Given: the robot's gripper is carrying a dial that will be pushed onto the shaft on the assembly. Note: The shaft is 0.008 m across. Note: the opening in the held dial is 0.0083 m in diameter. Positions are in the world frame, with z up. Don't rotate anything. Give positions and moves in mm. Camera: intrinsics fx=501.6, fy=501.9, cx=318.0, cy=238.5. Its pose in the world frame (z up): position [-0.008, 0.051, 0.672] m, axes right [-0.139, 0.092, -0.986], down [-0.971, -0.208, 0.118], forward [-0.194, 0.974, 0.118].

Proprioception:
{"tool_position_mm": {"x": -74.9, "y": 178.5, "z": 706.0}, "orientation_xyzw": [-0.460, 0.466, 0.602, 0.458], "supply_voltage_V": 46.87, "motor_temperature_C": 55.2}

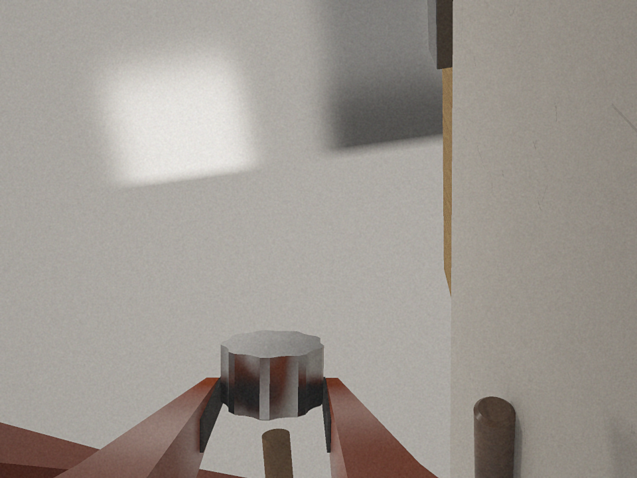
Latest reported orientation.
[-0.460, 0.466, 0.602, 0.458]

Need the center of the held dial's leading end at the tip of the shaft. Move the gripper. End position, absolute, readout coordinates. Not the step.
{"x": -87.7, "y": 181.7, "z": 707.7}

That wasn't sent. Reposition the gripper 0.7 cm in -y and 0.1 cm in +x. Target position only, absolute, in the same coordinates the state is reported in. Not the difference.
{"x": -73.9, "y": 171.5, "z": 706.0}
